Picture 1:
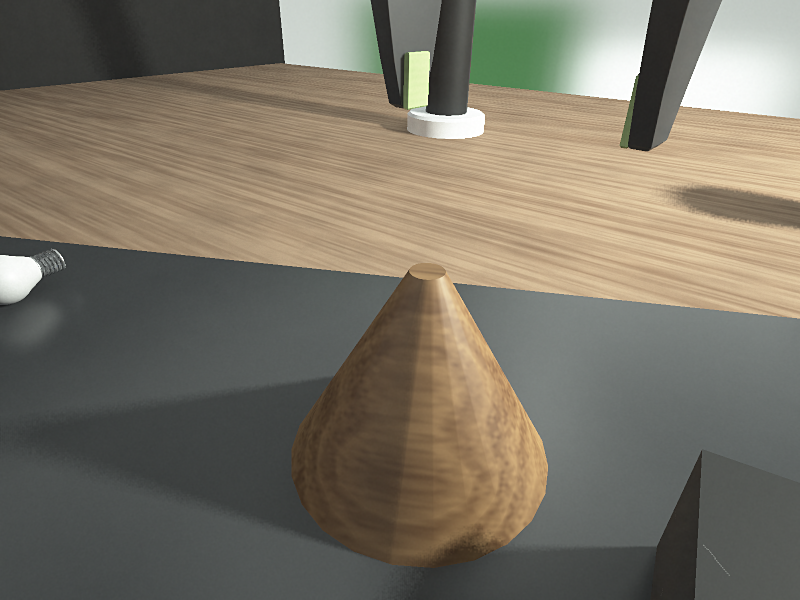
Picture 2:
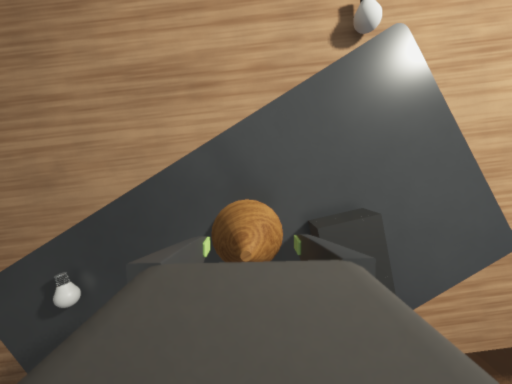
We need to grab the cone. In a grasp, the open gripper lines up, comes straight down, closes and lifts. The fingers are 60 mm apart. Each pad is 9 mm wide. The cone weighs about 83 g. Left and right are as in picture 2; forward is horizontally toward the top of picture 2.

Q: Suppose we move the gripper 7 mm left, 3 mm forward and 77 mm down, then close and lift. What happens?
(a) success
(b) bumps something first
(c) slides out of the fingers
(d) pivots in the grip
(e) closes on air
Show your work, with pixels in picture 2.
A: Open fingertips: (216, 217) and (272, 216)
Their height above the table: 24 mm
Way in: clear.
The fingers overlap it by 11 mm from their tips.
They meet a corner or a slope.
That's too steep for friction to hold.
Answer: c

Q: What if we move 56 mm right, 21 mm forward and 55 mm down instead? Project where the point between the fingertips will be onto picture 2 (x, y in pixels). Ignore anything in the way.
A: (309, 202)

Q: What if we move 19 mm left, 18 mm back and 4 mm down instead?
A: (225, 264)
